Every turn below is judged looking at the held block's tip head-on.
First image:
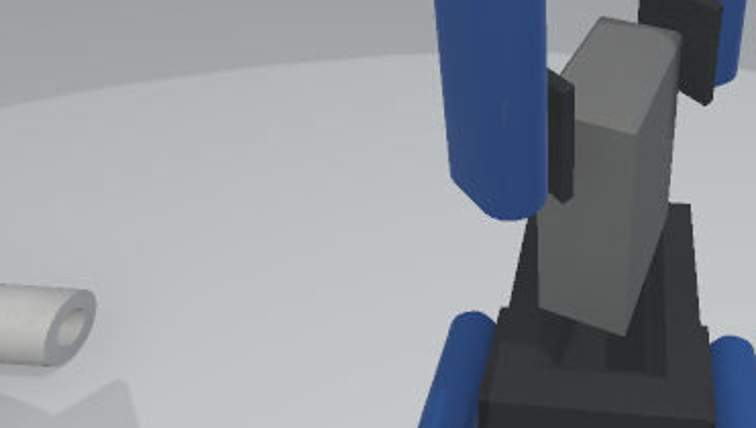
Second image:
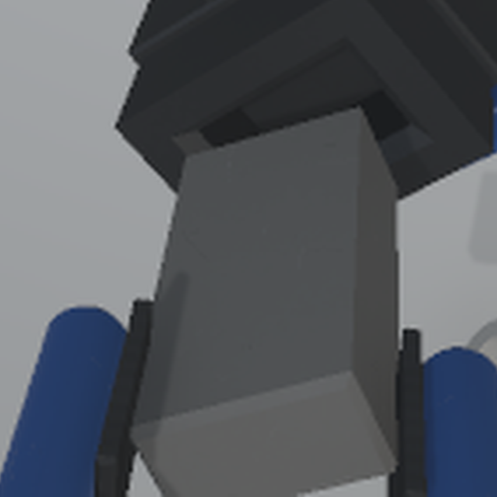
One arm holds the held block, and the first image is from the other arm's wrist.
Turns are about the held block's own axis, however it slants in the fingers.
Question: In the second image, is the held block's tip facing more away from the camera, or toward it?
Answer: Away

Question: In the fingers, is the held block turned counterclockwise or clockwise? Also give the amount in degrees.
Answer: Clockwise, 27 degrees
